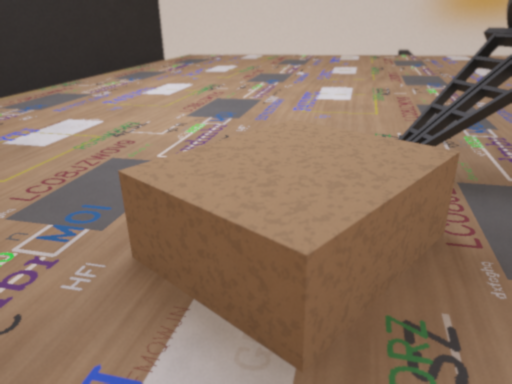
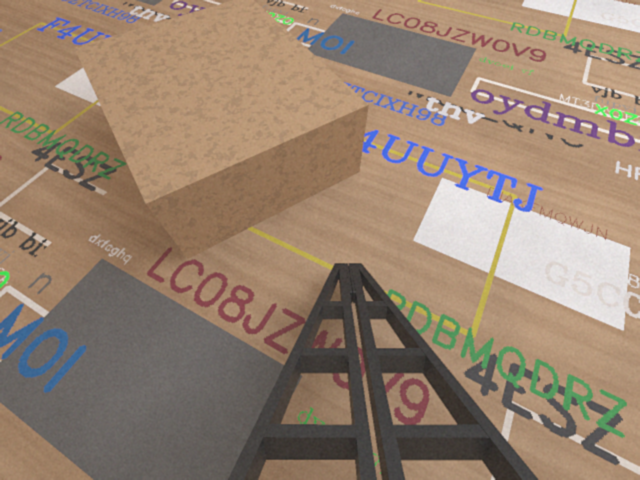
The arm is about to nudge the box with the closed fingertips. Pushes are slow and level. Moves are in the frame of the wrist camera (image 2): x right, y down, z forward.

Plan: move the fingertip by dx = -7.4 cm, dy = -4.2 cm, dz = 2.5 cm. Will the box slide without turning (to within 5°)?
No
